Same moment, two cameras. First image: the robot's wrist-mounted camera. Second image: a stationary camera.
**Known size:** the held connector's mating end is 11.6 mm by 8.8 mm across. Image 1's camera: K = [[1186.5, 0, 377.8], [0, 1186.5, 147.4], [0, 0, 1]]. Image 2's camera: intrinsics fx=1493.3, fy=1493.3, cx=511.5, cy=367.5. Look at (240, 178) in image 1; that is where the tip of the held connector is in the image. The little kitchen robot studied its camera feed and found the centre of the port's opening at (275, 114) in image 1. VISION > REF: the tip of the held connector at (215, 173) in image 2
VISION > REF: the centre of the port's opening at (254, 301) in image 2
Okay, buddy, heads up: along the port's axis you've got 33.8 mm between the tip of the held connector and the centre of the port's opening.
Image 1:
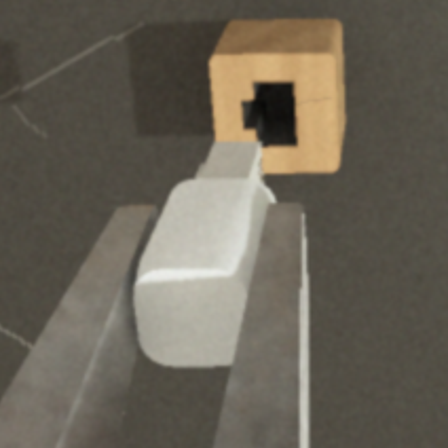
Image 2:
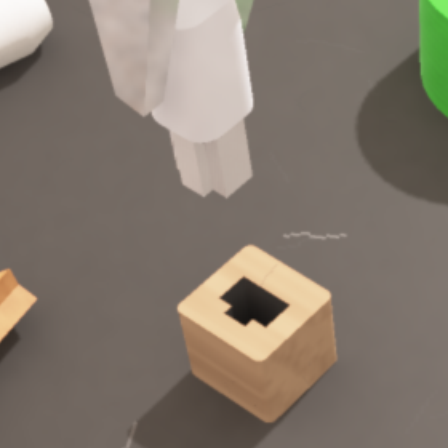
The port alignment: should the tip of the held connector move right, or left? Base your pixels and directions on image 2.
Right
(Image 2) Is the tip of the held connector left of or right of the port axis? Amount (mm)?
Left, 3.2 mm
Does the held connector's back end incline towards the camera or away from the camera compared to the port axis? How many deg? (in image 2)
0°
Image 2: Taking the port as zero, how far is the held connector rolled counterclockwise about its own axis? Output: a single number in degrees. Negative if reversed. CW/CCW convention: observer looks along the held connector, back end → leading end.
0
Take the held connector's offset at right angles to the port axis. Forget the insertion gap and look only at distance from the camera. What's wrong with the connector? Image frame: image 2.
Too far from the camera.
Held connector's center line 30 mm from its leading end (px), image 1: (205, 280)
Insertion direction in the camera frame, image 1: [0.03, -0.39, 0.92]
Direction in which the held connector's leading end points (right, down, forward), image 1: [0.04, -0.39, 0.92]
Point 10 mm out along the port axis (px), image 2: (249, 267)
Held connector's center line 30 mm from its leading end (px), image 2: (190, 40)
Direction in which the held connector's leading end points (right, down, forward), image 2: [-0.03, 0.60, 0.80]
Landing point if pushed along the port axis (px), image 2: (237, 297)
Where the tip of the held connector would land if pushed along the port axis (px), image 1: (267, 96)
